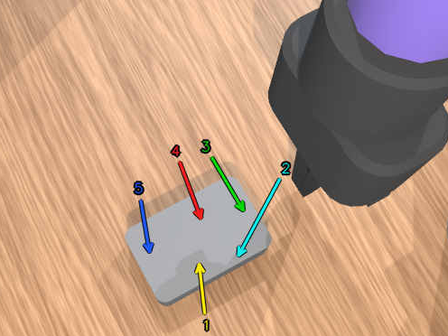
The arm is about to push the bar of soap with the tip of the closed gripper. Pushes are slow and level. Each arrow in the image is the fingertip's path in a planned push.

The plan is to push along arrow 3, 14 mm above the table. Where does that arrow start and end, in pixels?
From (212, 158) to (243, 210)

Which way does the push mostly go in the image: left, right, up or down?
down

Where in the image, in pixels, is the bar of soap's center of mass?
(197, 241)

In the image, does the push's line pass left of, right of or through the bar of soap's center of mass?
Right of it

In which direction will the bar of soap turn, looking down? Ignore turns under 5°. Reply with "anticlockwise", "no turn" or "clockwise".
clockwise
